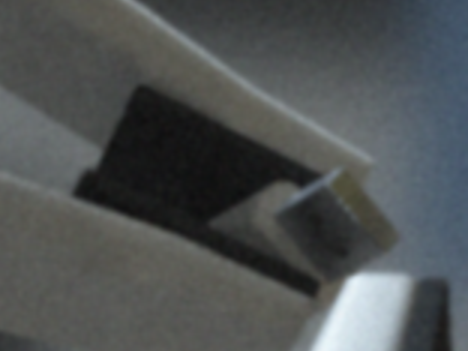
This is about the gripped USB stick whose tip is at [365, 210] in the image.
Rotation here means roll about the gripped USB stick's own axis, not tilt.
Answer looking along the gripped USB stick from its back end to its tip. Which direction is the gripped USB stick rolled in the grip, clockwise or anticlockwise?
anticlockwise
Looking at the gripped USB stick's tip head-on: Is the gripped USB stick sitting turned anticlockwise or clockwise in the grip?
clockwise
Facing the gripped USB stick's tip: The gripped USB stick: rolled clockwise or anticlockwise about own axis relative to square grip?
clockwise
